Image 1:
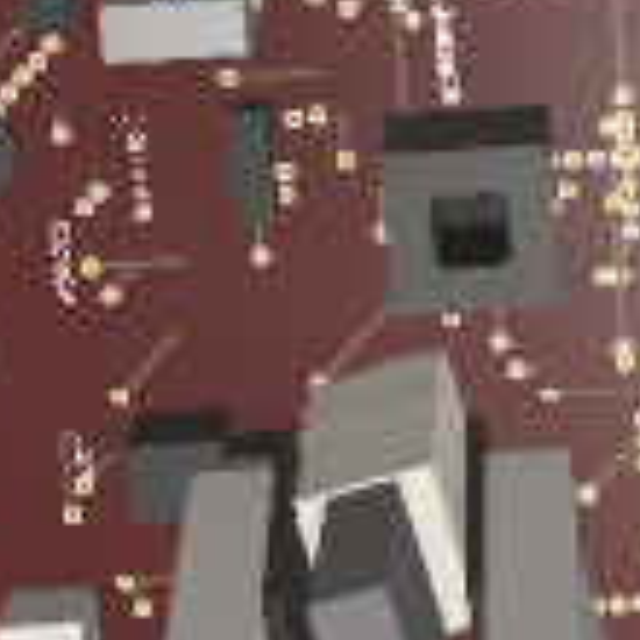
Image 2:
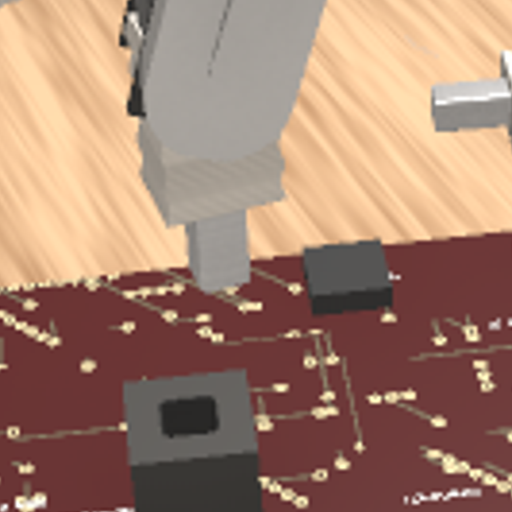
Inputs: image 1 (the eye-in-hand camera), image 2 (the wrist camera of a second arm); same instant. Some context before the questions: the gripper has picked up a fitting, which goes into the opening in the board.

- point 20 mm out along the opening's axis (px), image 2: x=172, y=252
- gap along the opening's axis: 19.9 mm
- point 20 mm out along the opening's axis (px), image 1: x=463, y=328
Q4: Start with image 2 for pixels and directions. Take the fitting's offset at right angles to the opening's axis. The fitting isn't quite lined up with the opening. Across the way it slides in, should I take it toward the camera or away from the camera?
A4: away
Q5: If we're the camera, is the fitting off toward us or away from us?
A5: toward us
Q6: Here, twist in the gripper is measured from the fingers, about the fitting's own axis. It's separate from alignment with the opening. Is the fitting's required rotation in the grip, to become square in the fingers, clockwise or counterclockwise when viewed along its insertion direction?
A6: Clockwise
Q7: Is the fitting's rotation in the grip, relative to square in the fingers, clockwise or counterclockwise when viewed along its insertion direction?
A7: Counterclockwise
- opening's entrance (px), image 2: x=188, y=416
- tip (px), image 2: x=219, y=273
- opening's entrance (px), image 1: x=470, y=231
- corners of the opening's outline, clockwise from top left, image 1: x=430, y=198, x=505, y=193, x=510, y=264, x=436, y=269
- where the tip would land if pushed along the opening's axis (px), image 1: x=421, y=287
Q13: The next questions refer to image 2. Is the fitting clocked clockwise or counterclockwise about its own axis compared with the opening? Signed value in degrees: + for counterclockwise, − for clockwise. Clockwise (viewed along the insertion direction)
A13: 12
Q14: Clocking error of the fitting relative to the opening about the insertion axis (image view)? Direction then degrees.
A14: CCW 12 deg
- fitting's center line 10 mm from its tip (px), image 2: x=212, y=183
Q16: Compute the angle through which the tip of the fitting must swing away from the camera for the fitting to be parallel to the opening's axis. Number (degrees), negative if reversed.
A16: 0
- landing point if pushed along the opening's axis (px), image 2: x=233, y=438
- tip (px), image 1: x=408, y=389
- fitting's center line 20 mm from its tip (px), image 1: x=392, y=517
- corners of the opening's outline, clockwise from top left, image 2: x=159, y=401, x=213, y=395, x=219, y=431, x=163, y=437
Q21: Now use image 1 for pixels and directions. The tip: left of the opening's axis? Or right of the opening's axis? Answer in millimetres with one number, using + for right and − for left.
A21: -3.2
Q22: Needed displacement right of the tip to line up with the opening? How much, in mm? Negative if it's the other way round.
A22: 3.2
